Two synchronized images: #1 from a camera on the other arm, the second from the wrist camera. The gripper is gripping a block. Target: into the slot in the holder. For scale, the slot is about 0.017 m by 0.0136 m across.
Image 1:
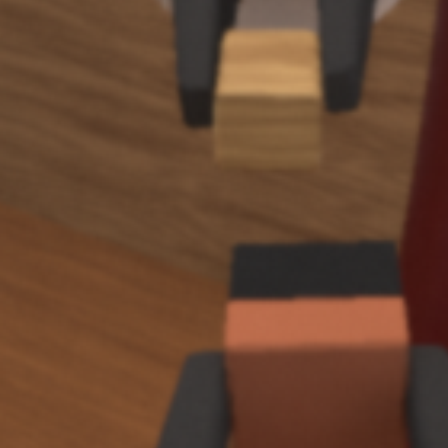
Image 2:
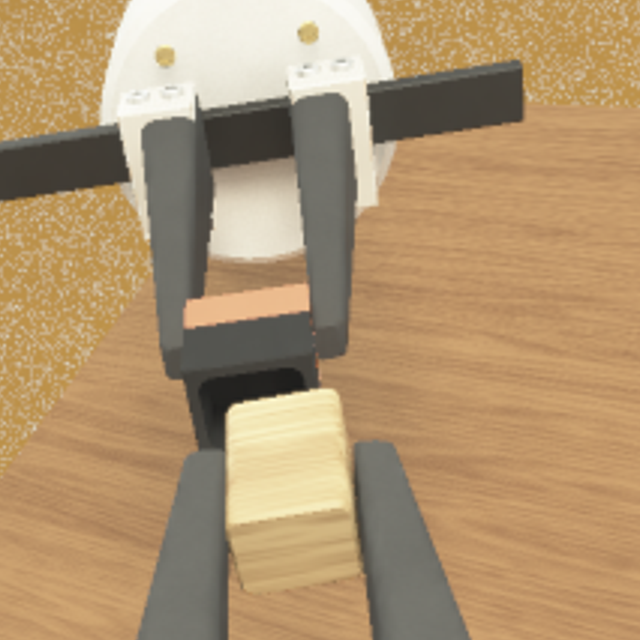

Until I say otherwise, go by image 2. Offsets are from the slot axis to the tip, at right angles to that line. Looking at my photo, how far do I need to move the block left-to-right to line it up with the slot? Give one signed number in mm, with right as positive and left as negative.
-4.8 mm
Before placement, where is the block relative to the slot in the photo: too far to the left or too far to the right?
It's too far to the right.
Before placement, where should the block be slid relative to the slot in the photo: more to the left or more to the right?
It should be slid more to the left.
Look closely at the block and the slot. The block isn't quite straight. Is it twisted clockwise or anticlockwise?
anticlockwise
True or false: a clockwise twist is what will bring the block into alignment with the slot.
True
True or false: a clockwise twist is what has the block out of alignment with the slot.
False
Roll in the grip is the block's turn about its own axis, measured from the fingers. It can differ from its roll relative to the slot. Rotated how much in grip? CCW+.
+8°
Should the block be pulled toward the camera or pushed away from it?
pushed
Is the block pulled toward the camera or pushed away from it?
pulled
